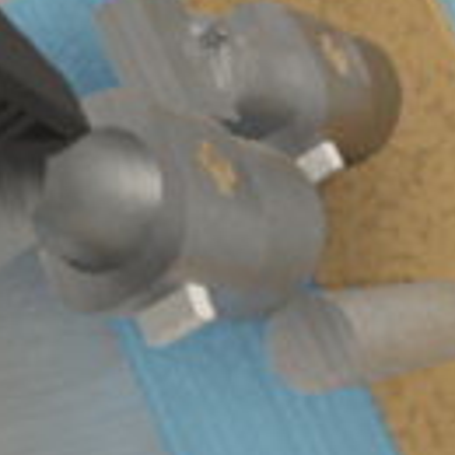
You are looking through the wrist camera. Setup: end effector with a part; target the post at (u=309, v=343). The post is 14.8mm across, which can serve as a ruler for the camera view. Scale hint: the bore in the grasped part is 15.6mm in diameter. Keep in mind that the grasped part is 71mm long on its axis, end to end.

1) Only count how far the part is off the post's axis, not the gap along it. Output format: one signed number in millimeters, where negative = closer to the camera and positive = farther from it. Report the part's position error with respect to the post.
6.8
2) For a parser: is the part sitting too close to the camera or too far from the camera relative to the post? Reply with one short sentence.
It is too far from the camera.
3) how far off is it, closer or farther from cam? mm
farther, 6.8 mm
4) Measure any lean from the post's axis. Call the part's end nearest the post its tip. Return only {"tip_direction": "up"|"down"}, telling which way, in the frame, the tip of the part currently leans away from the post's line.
{"tip_direction": "down"}
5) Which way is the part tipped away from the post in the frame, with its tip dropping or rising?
dropping
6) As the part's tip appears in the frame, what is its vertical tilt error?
Tip tilted down
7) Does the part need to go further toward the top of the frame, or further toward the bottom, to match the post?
Further toward the bottom
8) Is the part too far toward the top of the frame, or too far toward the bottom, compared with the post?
Too far toward the top
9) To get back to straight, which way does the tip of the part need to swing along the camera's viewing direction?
Away from the camera
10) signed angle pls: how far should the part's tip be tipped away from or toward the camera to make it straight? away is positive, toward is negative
+3.4°
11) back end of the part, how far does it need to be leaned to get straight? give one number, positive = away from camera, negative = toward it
-3.4°
